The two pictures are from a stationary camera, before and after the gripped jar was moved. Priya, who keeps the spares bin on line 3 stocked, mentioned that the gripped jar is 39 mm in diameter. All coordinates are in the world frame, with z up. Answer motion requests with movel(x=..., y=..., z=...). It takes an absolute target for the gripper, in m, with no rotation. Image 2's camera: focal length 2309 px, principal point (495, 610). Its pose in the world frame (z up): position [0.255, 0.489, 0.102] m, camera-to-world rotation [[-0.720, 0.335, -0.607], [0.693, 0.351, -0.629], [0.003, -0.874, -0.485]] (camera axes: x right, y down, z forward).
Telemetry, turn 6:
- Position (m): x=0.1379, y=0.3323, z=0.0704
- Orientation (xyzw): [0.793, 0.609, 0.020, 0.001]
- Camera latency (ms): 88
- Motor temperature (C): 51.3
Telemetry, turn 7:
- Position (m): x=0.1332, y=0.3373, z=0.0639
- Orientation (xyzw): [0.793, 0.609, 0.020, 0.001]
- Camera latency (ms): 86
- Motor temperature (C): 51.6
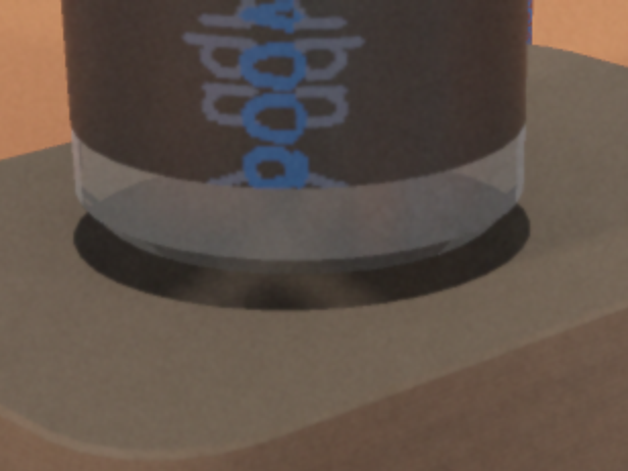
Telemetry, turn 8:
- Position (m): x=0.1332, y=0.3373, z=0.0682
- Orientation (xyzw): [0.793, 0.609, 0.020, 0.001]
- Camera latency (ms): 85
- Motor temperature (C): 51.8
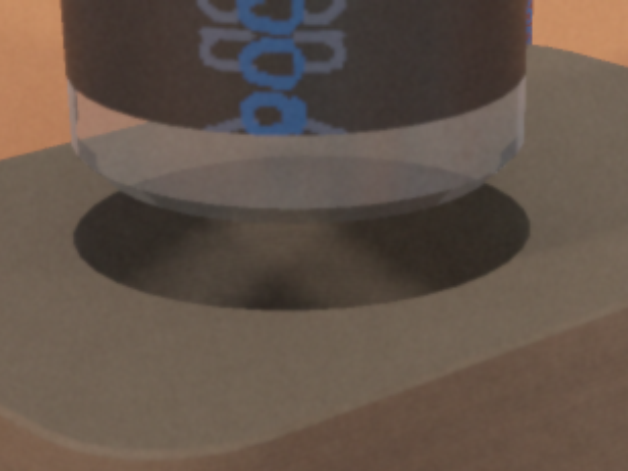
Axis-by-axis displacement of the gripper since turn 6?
x=-0.0047, y=0.0050, z=-0.0022

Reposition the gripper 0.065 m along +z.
movel(x=0.1332, y=0.3373, z=0.1332)
